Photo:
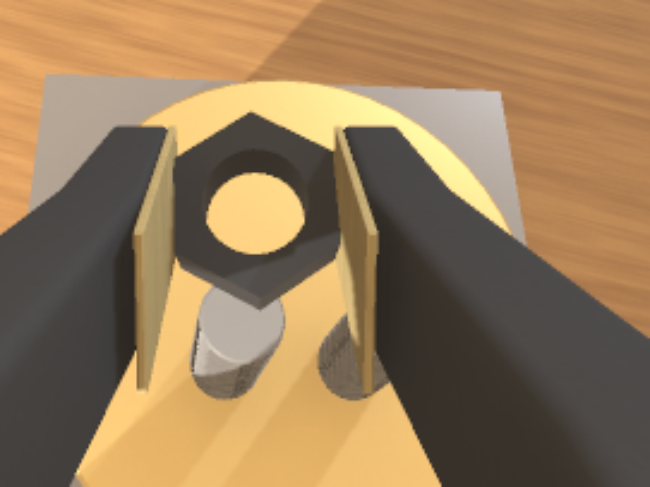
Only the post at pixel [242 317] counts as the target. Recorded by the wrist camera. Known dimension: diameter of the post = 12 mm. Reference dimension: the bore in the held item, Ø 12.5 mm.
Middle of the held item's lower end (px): [255, 220]
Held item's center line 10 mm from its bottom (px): [255, 200]
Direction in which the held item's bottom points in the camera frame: [0.00, 0.43, 0.90]
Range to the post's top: 12.4 cm
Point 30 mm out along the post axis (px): [268, 252]

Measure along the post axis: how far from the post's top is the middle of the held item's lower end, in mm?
Unclear from nearly end-on: roughly 1 to 14 mm. A look from the side would help.
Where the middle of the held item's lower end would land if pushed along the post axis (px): [246, 248]

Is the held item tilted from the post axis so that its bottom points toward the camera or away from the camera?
Away

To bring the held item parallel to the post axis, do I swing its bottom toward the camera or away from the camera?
Toward

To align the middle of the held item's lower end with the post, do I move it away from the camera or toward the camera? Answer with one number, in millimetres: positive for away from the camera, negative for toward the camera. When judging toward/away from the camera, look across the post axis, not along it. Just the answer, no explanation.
-9.0

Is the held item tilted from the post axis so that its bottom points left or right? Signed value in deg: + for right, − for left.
+3.8
